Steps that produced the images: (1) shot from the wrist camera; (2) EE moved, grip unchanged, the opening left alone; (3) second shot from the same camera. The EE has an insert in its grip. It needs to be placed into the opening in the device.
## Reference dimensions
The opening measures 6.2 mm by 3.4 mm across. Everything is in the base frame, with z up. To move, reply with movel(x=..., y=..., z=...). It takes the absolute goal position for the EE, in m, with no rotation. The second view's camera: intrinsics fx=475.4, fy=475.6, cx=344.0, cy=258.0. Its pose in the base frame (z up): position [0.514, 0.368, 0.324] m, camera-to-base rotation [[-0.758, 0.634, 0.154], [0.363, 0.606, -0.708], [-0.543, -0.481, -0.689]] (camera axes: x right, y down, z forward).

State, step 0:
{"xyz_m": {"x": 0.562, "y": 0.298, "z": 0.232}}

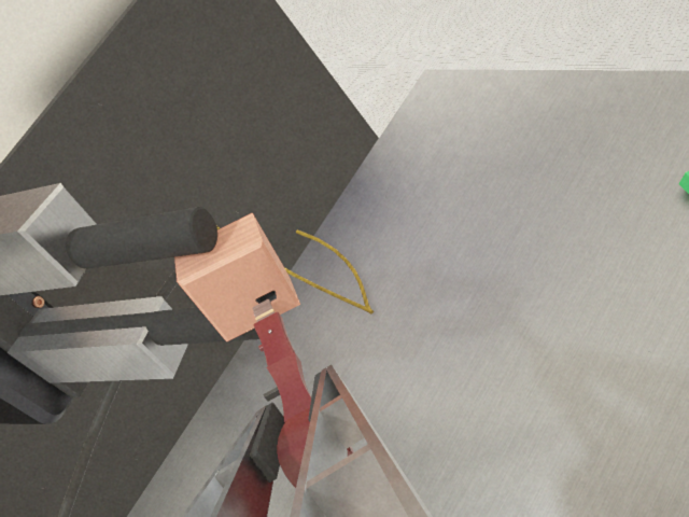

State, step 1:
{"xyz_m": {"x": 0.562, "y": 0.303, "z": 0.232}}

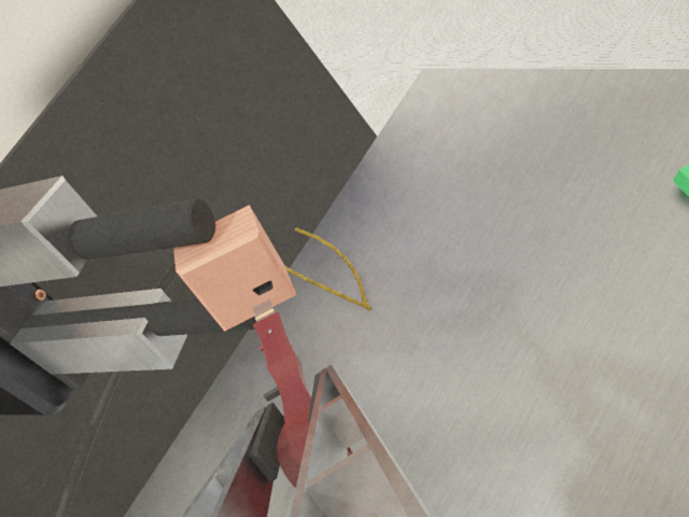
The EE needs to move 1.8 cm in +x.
movel(x=0.580, y=0.303, z=0.232)
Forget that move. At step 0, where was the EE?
{"x": 0.562, "y": 0.298, "z": 0.232}
